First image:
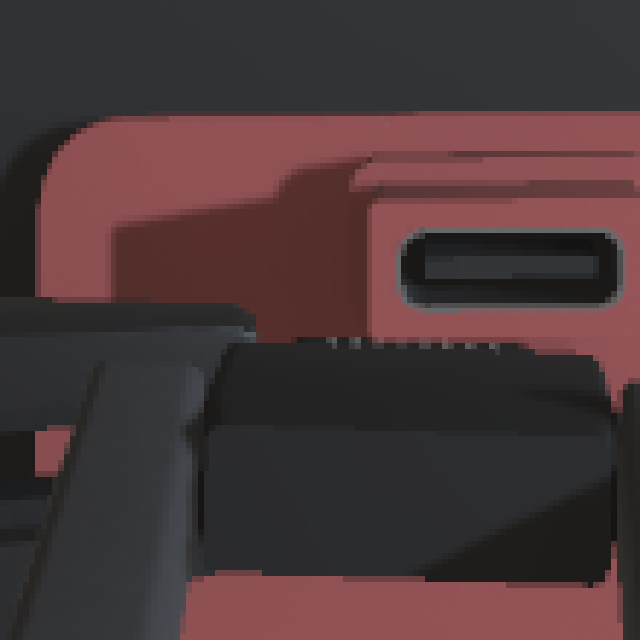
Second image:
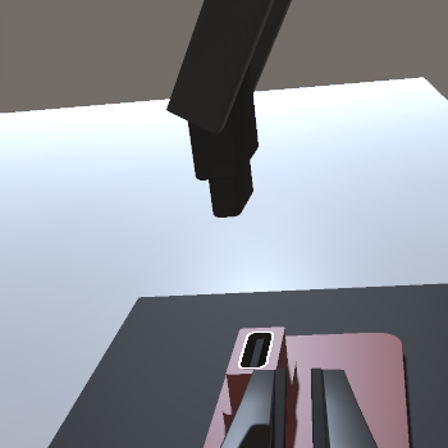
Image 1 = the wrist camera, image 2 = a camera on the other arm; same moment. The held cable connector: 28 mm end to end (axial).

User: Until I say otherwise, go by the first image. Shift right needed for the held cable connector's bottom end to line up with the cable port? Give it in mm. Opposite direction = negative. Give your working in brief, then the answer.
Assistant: Tip at [411, 383], cable port at [510, 269]
Gap along the axis ≈ 37.6 mm
Pushed straight in, it lands at [415, 274]
Its miss has a component of 95.4 px left
Scale that way ≈ 12.03 px/mm
Offset = 95.4 / 12.03 = 7.9 mm
Final answer: 7.9

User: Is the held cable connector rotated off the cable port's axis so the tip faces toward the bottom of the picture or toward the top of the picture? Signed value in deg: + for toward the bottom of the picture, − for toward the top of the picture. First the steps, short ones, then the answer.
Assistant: Tip at [411, 383]
20 mm back along its center line: [408, 464]
If it were straight, that would be at [408, 464]
The difference has a component of 0.0 px toward the top of the picture
At about 17.89 px/mm, that's 0.0 / 17.89 = 0.0 mm
Its back end leans asin(0.0 / 20) = 0° that way
Final answer: 0

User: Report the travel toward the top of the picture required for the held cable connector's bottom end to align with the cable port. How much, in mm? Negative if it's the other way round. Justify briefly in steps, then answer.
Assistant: Tip at [411, 383], cable port at [510, 269]
Gap along the axis ≈ 37.6 mm
Pushed straight in, it lands at [415, 274]
Its miss has a component of 5.8 px toward the bottom of the picture
Scale that way ≈ 12.59 px/mm
Offset = 5.8 / 12.59 = 0.5 mm
Final answer: 0.5
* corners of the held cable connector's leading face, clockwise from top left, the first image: [281, 334], [544, 344], [542, 431], [277, 422]
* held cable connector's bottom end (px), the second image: [234, 203]
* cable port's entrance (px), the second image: [256, 349]
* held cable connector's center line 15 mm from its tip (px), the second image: [225, 129]
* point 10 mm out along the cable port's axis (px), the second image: [252, 310]
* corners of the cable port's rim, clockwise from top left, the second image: [249, 333], [273, 332], [264, 367], [239, 368]
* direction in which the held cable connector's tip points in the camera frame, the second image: [0.07, 0.88, 0.46]
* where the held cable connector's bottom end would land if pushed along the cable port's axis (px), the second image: [254, 365]

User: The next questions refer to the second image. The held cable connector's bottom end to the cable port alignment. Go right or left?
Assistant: right

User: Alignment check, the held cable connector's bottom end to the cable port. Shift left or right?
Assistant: right
